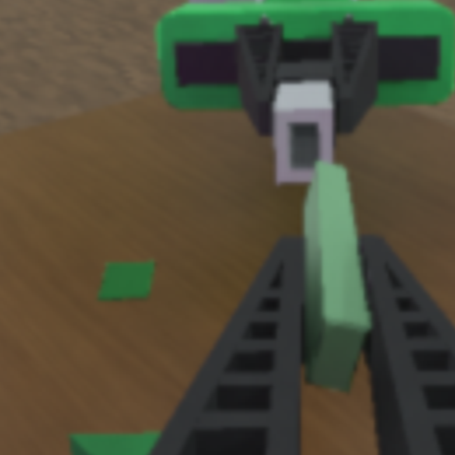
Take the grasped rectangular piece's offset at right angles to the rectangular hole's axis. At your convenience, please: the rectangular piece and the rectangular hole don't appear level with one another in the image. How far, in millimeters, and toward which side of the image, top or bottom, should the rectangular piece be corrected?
Toward the top, 2.4 mm
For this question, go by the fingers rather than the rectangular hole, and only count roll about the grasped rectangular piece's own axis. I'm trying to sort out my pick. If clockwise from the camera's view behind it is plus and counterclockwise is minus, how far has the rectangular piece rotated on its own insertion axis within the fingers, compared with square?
15°
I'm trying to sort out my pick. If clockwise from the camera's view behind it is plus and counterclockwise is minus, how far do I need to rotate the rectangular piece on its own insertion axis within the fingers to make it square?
-15°
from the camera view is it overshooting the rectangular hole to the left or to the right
to the right
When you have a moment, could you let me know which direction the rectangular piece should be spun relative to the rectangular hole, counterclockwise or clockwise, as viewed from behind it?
Counterclockwise
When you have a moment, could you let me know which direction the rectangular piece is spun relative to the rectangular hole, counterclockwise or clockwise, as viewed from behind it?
Clockwise
